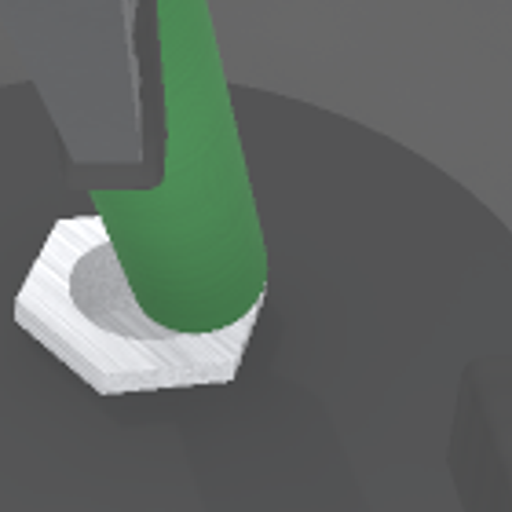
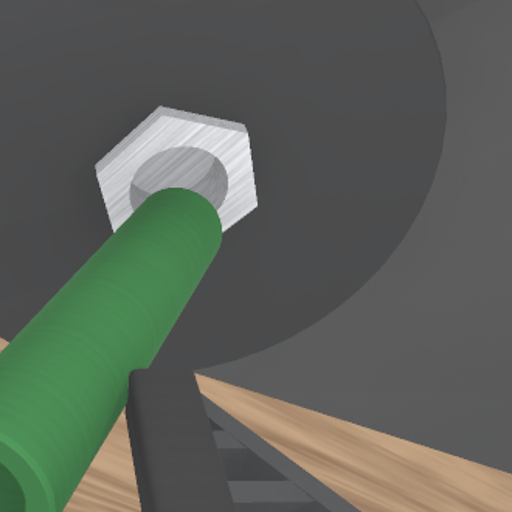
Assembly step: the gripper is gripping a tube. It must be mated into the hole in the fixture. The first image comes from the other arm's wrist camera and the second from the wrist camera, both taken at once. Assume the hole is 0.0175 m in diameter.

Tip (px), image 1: (197, 269)
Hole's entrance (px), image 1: (143, 287)
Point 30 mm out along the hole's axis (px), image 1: (168, 79)
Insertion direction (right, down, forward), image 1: [-0.05, 0.74, 0.67]
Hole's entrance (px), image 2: (178, 190)
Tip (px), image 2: (177, 230)
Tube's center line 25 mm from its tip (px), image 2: (134, 288)
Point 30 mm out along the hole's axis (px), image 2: (208, 301)
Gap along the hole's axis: 0.39 cm
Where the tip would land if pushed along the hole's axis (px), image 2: (174, 218)
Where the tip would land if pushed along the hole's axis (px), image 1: (194, 293)
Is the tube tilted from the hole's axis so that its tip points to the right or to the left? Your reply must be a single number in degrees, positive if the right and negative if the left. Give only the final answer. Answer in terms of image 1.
+11
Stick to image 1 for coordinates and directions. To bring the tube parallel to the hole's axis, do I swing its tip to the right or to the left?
Left
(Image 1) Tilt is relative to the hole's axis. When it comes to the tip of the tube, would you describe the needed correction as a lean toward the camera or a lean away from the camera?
Toward
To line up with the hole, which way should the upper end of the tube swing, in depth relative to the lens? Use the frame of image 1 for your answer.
Away from the lens
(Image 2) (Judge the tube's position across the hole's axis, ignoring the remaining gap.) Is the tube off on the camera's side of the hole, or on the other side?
the other side
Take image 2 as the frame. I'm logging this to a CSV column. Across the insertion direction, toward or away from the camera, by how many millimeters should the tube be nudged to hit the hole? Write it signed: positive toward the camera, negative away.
5.6
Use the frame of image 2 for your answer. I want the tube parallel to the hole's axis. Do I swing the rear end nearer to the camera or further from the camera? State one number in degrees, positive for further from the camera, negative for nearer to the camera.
+21
